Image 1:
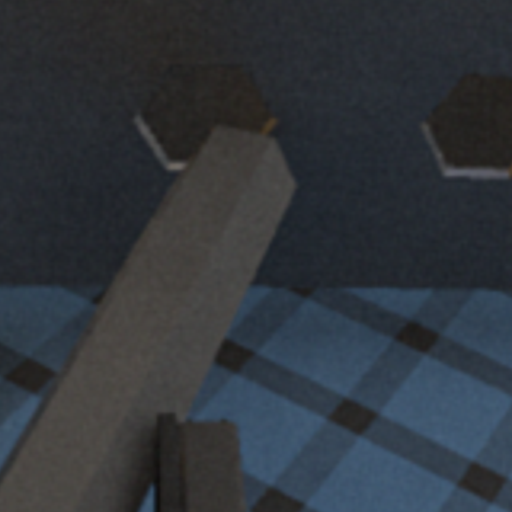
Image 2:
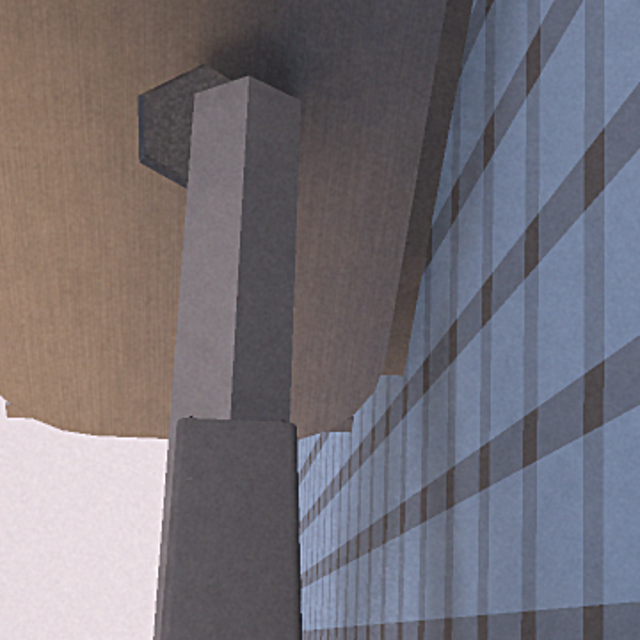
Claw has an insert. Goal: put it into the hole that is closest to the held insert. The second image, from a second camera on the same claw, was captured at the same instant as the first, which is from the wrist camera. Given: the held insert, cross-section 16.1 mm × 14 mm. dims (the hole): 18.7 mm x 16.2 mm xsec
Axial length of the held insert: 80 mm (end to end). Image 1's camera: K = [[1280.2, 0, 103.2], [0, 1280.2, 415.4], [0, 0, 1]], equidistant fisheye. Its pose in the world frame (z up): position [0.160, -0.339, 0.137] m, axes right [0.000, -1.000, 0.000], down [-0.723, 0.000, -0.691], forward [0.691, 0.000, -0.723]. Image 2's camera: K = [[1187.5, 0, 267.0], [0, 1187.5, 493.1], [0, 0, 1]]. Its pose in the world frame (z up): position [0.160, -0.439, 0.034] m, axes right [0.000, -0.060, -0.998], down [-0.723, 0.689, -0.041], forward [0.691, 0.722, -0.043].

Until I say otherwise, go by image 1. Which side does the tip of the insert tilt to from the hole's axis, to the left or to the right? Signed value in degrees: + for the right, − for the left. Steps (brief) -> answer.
Tip at (241, 172)
50 mm back along its center line: (114, 406)
If it were straight, that would be at (276, 433)
The difference has a component of 158.7 px to the left
At about 8.89 px/mm, that's 158.7 / 8.89 = 17.9 mm
Its rear end leans asin(17.9 / 50) = 21° that way, so its tip points to the right
Answer: 21
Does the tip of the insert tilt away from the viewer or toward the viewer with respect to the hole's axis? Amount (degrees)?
Away, 5°
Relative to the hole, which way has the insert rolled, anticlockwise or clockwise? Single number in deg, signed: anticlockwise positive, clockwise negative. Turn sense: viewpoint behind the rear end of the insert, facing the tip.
0
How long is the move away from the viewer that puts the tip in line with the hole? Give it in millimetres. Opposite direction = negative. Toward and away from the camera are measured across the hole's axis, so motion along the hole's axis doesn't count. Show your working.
Image 1: tip at (241, 172), hole at (205, 119)
Image 2: tip at (246, 117), hole at (202, 133)
Let g be the gap along the axis, d the offset away from image 1's camera, and s the offset to the right in image 1
s ≈ 4.1 mm
In image 1 it looks 8.0 mm out along the axis: 0.55 g + 0.84 d - 0.02 s = 8.0
In image 2 it looks 5.8 mm across the axis (right is positive): 0.98 d - 0.21 s = 5.8
Solving: g = 4.3 mm, d = 6.8 mm
Answer: -6.8
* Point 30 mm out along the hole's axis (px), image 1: (220, 253)
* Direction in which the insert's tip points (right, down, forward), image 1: [0.36, -0.66, 0.65]
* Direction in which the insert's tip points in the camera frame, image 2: [0.04, -0.92, 0.38]
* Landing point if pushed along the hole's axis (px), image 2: (247, 101)
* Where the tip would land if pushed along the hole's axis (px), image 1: (239, 154)
